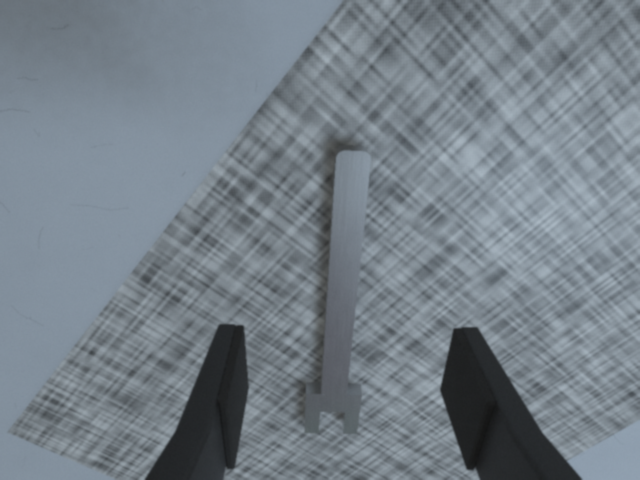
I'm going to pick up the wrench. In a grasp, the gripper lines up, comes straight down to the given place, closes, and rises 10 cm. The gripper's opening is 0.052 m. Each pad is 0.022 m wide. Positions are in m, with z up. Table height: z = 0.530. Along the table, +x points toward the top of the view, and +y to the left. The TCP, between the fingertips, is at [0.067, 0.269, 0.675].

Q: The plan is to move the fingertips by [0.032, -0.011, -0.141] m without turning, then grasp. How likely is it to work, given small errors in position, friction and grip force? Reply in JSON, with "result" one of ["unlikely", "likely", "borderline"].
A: {"result": "unlikely"}

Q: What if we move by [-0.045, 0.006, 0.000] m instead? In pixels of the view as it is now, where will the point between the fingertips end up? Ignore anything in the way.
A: [324, 467]

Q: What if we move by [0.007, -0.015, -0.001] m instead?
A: [407, 335]

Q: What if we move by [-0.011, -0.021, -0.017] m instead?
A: [411, 343]

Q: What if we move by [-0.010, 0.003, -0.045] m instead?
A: [330, 291]

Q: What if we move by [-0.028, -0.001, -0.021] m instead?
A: [342, 375]

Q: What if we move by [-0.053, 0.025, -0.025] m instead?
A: [271, 417]

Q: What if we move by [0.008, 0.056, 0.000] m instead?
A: [125, 336]

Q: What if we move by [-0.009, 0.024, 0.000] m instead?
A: [255, 383]
